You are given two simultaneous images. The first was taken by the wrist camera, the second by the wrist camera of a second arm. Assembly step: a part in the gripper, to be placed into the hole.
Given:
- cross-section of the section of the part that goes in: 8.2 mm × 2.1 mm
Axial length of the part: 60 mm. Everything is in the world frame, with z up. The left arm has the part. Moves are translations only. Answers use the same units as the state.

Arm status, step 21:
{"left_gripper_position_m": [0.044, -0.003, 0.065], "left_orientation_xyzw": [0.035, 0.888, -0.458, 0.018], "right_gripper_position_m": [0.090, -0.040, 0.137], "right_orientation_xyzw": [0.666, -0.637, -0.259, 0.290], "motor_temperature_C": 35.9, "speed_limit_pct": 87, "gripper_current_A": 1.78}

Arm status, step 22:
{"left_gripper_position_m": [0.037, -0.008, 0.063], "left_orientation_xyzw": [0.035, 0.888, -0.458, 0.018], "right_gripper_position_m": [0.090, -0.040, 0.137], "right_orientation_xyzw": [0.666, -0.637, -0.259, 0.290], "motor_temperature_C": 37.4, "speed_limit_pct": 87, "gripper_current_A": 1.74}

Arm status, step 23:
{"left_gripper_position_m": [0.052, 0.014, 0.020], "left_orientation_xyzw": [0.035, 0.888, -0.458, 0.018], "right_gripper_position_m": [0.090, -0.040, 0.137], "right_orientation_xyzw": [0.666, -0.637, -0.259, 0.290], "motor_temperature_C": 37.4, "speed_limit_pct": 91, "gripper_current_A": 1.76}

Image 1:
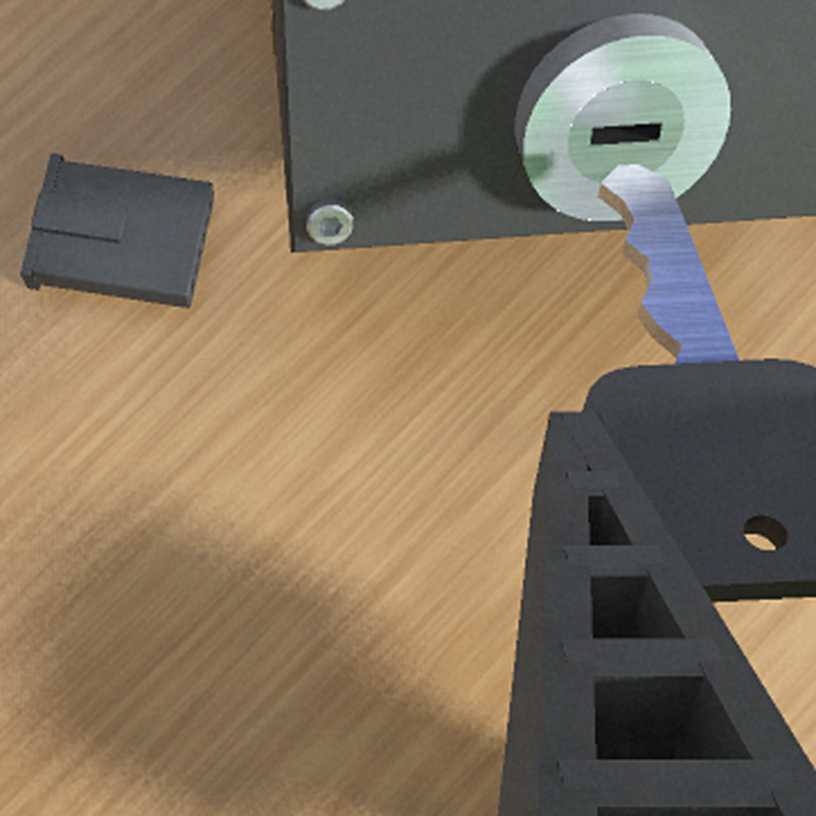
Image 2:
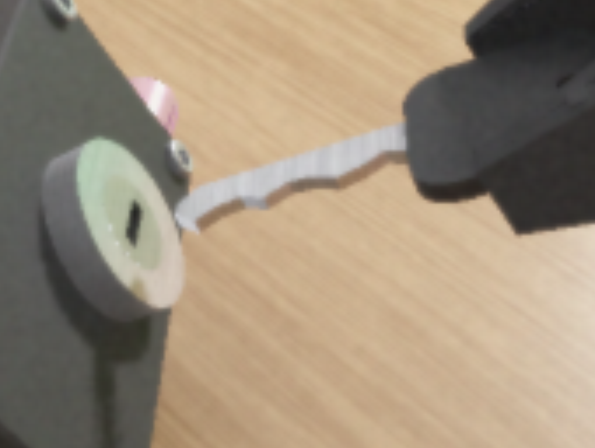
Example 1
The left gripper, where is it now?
[0.052, 0.014, 0.020]

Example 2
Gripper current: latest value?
1.76 A

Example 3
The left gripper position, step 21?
[0.044, -0.003, 0.065]
